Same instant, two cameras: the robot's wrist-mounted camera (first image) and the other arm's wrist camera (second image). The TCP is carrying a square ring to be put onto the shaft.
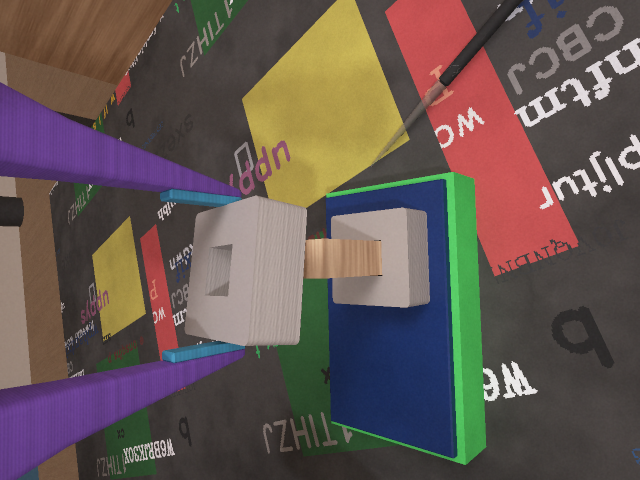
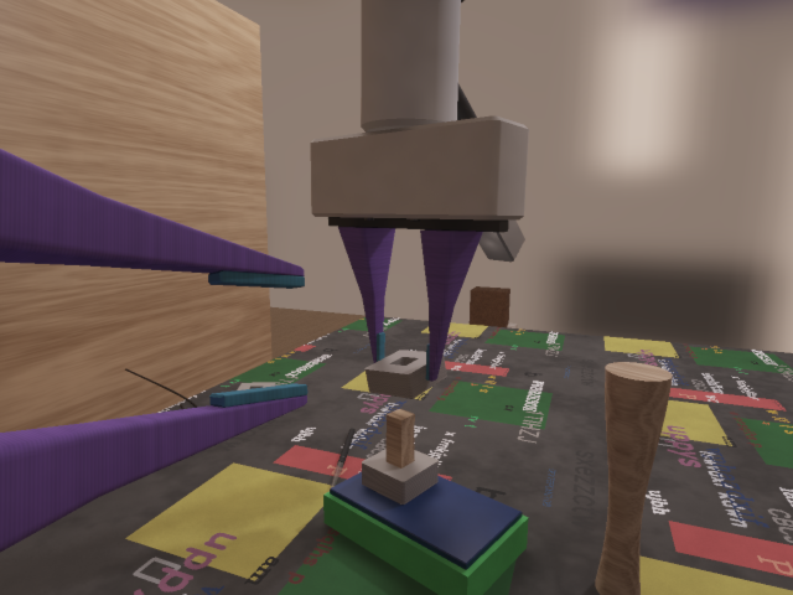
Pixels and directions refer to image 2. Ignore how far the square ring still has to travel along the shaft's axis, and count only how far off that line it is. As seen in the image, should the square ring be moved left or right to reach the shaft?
Left
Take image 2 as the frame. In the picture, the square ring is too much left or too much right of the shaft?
Too much right
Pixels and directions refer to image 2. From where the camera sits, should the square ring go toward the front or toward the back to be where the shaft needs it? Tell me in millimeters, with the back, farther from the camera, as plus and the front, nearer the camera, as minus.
+2 mm
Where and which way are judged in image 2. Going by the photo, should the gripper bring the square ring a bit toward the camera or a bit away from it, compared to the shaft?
A bit away from the camera, 2 mm.
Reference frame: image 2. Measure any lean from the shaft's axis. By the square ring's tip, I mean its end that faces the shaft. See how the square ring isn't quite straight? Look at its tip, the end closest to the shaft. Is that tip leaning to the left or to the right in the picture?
Right
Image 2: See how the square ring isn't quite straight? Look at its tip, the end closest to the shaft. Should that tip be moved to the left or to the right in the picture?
Left
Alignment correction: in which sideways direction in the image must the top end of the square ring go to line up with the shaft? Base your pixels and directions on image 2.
Right
